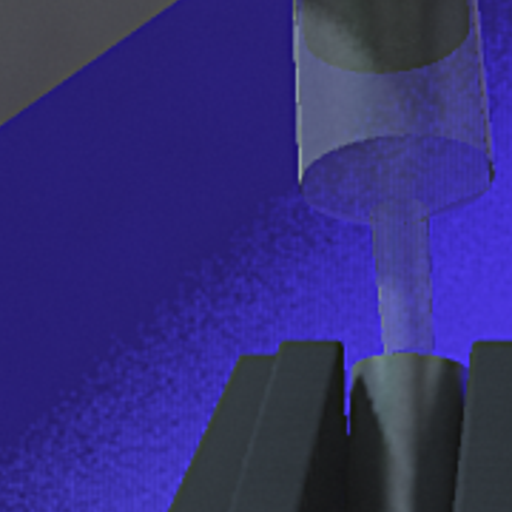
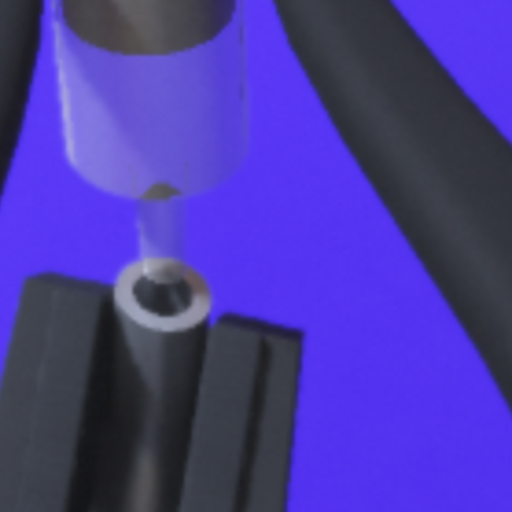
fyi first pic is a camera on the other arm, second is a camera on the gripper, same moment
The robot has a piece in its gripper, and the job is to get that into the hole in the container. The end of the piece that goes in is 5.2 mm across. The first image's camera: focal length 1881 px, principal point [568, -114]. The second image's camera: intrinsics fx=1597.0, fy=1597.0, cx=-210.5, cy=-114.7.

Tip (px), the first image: [409, 358]
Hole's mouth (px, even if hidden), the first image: [410, 370]
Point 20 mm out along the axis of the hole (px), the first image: [420, 147]
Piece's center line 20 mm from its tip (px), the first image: [395, 146]
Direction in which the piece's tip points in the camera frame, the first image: [0.11, 0.81, -0.58]
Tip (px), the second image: [165, 269]
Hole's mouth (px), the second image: [163, 293]
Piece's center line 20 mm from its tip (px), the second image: [154, 112]
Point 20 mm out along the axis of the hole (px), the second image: [174, 150]
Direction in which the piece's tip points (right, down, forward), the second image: [0.16, 0.87, 0.47]
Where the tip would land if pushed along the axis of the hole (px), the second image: [164, 280]
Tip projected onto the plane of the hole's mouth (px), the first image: [408, 376]
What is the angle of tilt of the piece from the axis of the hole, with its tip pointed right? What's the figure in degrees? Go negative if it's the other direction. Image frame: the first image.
6
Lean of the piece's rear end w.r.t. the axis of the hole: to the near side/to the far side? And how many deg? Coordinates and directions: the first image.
5 degrees to the far side
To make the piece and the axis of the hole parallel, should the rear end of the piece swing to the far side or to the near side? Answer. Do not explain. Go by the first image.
Near side
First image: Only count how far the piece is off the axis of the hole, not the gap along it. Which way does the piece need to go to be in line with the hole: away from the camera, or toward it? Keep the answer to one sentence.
It needs to go toward the camera.
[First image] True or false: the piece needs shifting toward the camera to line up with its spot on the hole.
True
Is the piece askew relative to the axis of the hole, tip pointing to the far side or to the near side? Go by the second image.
Near side
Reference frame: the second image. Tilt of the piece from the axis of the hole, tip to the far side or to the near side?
Near side
